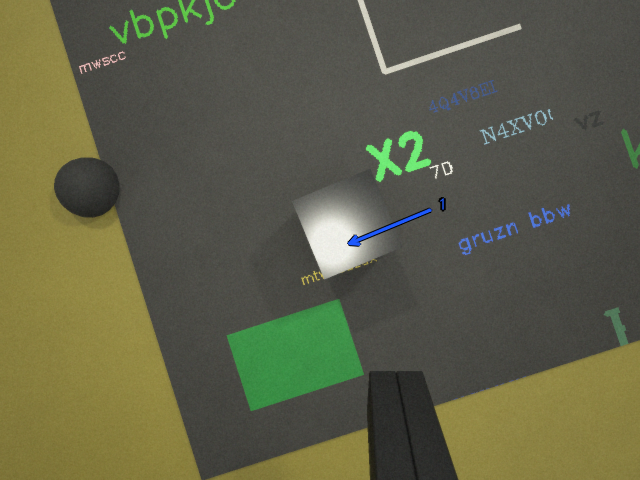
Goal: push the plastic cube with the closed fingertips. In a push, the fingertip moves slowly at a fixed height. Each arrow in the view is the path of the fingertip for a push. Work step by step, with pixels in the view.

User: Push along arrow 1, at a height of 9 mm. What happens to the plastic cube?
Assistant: Center of mass: [345, 226]
Path: [429, 210] to [349, 243]
Looking along the push, its line passes 9 mm left of the center of mass.
Pushing on the left turns it clockwise.
Answer: It slides, and turns clockwise by about 45° (seen from above).
